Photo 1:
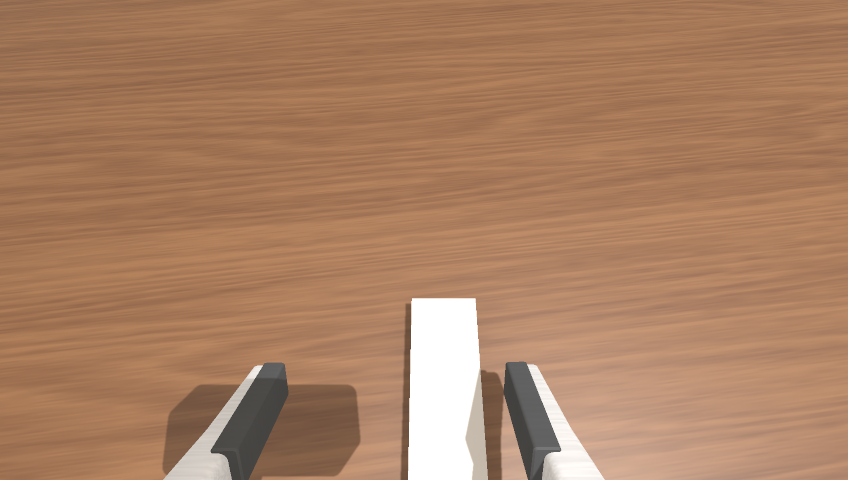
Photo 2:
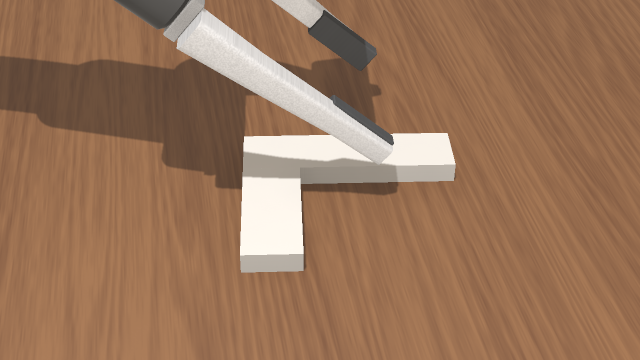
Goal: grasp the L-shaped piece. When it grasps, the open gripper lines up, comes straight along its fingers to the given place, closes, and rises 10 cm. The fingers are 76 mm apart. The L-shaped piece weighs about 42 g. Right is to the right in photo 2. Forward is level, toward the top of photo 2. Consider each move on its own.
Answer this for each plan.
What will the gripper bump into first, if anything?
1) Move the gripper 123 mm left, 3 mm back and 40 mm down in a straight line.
The L-shaped piece
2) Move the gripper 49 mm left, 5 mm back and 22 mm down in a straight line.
The L-shaped piece
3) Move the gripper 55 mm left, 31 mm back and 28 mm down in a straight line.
The L-shaped piece
